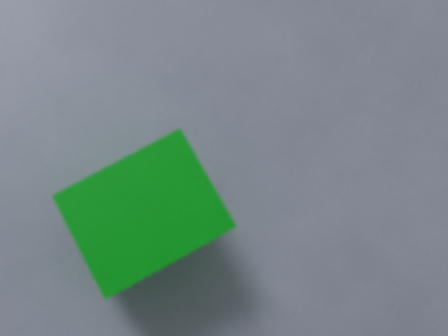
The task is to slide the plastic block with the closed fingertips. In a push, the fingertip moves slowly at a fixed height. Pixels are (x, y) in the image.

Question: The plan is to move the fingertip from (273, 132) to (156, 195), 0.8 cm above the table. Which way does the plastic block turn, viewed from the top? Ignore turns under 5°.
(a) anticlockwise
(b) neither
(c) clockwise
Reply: a
